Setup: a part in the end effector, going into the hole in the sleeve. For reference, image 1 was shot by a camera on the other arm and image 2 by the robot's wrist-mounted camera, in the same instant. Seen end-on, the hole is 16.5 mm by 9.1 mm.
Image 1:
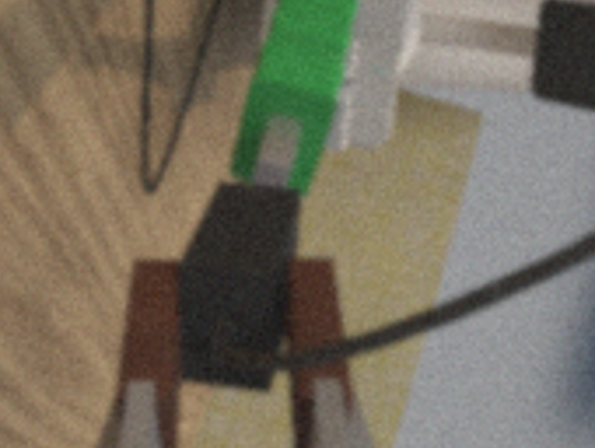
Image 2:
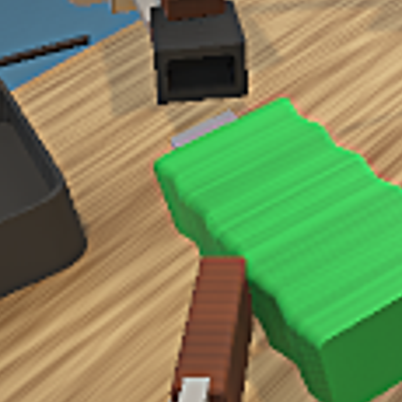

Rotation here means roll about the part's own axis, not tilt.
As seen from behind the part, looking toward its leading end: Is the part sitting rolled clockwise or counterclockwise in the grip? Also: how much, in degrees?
Counterclockwise, 11°
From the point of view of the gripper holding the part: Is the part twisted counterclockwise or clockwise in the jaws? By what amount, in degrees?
Counterclockwise, 11°
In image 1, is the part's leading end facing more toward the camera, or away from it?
Toward
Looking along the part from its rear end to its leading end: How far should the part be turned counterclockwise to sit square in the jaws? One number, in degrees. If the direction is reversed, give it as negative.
-11
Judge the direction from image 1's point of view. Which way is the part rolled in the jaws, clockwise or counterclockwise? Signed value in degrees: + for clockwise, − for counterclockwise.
11
